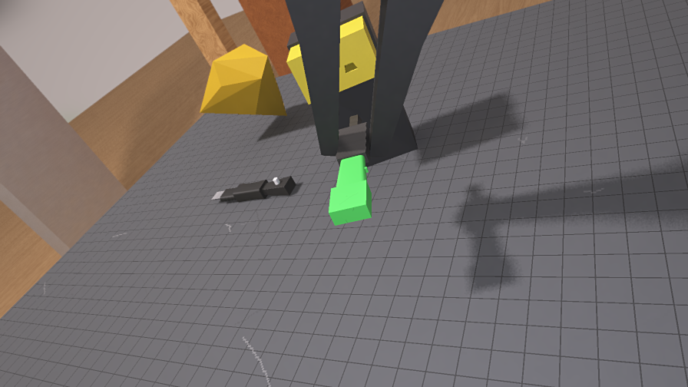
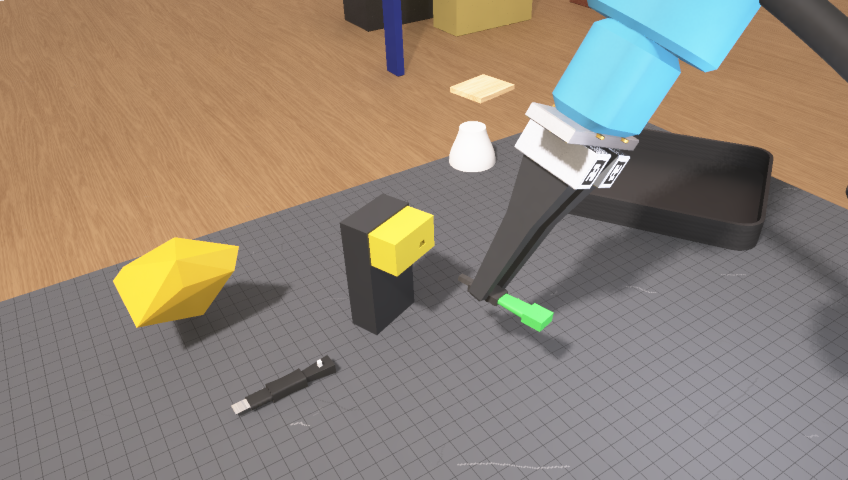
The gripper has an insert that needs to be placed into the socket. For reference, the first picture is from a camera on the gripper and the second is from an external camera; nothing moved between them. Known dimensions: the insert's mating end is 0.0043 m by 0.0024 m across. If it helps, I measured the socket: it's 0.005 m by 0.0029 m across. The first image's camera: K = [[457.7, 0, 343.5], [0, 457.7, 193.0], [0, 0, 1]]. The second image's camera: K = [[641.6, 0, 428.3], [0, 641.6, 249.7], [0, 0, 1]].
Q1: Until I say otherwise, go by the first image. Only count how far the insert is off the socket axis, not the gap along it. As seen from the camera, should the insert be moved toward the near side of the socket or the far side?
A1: near
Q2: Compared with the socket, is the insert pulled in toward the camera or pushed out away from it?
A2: Pushed out
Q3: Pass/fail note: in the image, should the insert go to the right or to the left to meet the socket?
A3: To the left
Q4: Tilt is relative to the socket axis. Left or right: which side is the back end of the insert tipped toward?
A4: Left
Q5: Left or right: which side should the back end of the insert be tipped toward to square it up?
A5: Right
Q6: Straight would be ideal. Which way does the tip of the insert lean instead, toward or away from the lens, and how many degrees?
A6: Toward the lens, 4°
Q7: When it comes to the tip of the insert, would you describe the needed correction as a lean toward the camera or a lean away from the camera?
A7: Away
